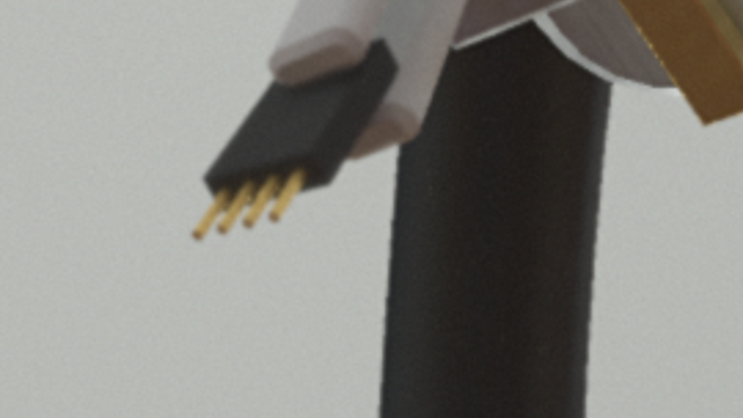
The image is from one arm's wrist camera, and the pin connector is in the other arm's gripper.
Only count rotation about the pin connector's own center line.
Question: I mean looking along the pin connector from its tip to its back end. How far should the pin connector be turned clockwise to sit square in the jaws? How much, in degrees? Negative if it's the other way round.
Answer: -5.0
